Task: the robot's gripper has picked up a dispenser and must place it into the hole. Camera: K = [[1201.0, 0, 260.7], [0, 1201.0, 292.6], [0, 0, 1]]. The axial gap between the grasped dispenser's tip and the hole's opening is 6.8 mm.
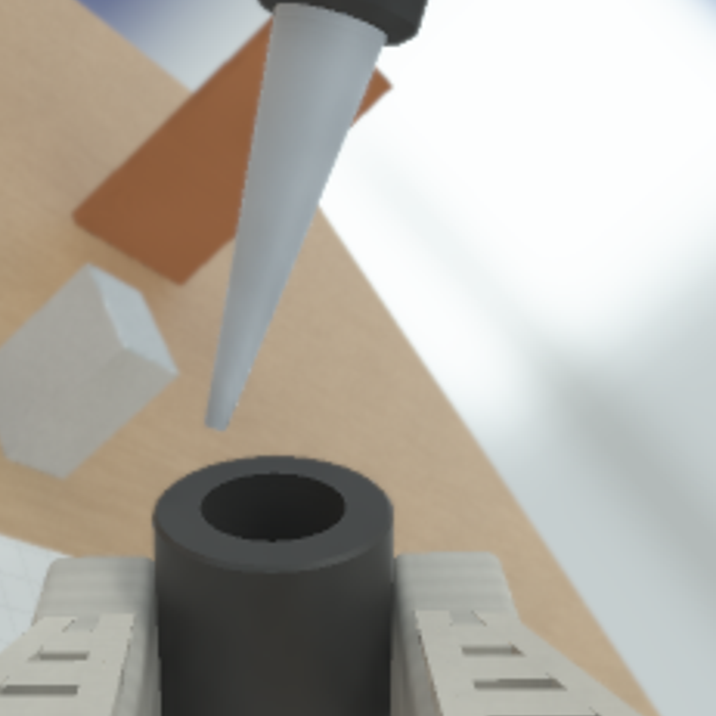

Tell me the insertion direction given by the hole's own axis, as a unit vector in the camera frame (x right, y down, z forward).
[0.02, 0.95, 0.30]
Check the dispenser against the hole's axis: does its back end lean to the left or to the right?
right
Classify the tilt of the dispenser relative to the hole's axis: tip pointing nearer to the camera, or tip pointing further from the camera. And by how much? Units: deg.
nearer, 15°
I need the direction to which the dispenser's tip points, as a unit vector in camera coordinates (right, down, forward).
[-0.28, 0.96, 0.04]
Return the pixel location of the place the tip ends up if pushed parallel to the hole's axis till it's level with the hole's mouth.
[217, 500]
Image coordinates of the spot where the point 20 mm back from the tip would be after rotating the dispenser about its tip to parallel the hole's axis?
[208, 195]
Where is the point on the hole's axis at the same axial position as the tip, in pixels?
[272, 432]
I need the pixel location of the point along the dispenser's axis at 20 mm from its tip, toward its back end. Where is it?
[280, 199]
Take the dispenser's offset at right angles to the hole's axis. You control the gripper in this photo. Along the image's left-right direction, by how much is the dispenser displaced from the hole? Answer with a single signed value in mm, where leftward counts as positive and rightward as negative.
+4.8 mm
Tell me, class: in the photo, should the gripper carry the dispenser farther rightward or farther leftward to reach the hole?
It should carry it farther rightward.
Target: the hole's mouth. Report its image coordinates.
[273, 505]
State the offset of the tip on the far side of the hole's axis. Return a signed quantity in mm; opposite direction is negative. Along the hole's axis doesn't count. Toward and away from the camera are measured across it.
1.2
